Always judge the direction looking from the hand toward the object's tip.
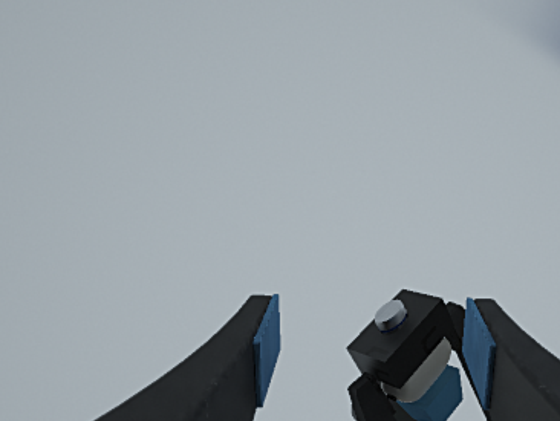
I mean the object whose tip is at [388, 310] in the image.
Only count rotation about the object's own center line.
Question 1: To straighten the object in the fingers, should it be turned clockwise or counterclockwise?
counterclockwise
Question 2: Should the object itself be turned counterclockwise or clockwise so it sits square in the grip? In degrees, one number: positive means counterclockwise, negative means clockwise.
11
